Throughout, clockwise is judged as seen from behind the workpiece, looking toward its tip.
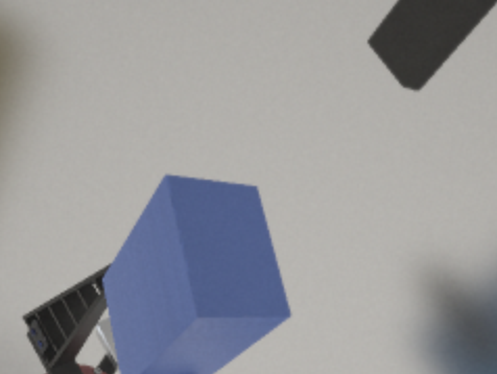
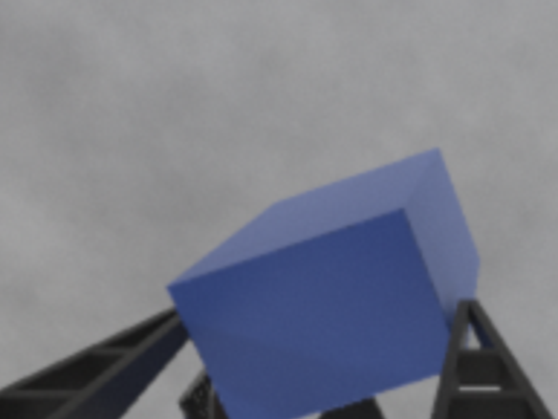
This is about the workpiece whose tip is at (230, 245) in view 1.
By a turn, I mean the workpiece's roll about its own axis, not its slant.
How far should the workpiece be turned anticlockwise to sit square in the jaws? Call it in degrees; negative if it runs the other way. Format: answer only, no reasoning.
-18.5

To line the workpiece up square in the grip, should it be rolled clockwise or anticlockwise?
clockwise
